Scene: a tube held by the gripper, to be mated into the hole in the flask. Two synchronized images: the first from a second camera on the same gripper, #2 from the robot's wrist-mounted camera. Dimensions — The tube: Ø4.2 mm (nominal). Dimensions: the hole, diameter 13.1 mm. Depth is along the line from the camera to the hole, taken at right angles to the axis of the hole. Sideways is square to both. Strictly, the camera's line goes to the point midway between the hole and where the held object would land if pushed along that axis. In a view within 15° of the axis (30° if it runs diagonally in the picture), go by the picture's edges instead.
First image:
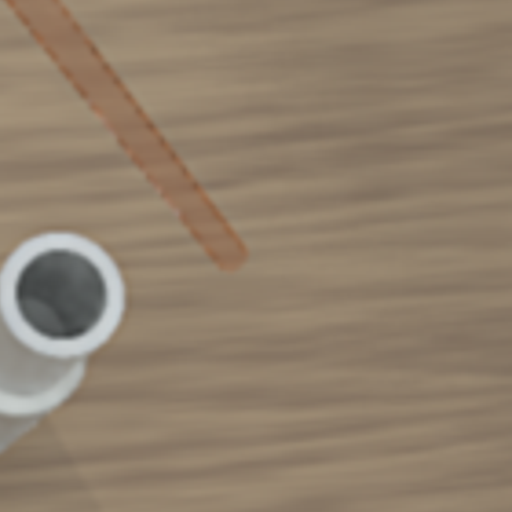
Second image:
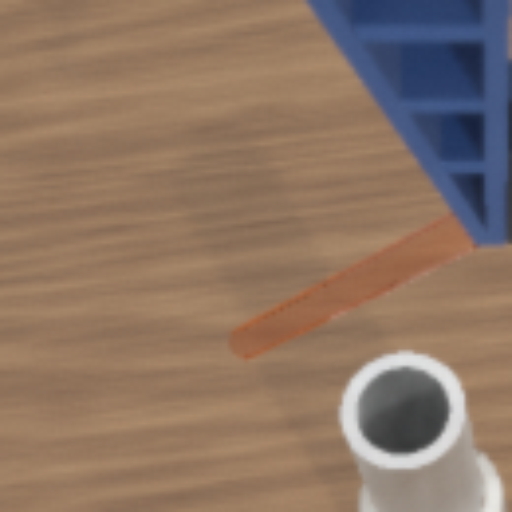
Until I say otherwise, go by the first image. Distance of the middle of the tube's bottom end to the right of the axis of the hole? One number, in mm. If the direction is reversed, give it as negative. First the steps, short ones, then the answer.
Tip at (231, 256), hole at (61, 294)
Gap along the axis ≈ 22.1 mm
Pushed straight in, it lands at (184, 296)
Its miss has a component of 122.9 px to the right
Scale that way ≈ 7.13 px/mm
Offset = 122.9 / 7.13 = 17.2 mm
=> 17.2
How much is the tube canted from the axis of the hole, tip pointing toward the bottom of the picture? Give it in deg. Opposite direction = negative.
12
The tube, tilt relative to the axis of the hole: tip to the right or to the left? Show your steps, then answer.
Tip at (231, 256)
50 mm back along its center line: (75, 55)
If it were straight, that would be at (387, 127)
The difference has a component of 278.2 px to the left
At about 9.93 px/mm, that's 278.2 / 9.93 = 28.0 mm
Its upper end leans asin(28.0 / 50) = 34° that way, so its tip points to the right
=> Right
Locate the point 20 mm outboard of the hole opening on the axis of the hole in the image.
(92, 258)
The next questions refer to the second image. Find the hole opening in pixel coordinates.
(403, 410)
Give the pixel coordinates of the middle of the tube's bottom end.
(244, 342)
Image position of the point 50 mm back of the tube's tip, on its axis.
(430, 247)
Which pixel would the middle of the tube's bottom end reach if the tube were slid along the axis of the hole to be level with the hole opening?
(279, 414)
